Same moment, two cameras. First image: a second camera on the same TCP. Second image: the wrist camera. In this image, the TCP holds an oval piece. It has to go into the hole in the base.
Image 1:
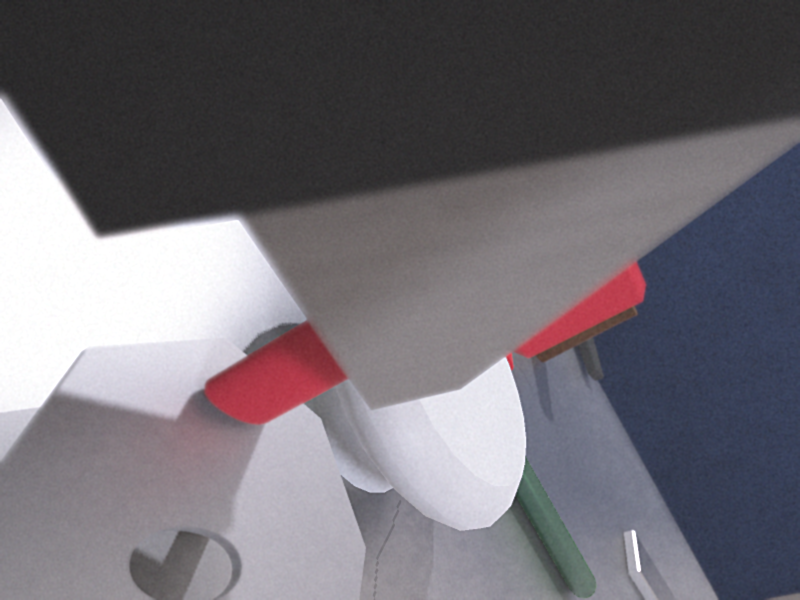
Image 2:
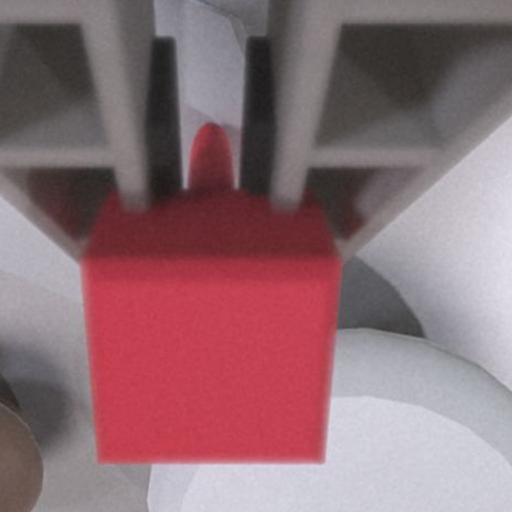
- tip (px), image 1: [236, 403]
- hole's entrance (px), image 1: [190, 565]
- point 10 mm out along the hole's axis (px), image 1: [262, 540]
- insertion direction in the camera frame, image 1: [-0.81, 0.42, 0.42]
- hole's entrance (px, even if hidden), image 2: [77, 119]
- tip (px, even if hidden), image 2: [211, 163]
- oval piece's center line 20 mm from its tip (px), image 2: [211, 220]
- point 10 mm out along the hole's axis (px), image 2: [50, 132]
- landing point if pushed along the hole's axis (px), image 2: [211, 162]
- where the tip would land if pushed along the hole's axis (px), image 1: [232, 405]

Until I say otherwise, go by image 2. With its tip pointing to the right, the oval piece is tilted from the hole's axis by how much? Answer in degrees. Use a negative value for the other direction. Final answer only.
-7

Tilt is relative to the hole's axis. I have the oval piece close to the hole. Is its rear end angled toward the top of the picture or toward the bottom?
Bottom

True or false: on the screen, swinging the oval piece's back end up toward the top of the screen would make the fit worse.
False

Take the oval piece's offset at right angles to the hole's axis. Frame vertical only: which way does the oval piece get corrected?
Toward the top

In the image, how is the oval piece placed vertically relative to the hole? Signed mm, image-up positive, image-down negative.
-5.3 mm
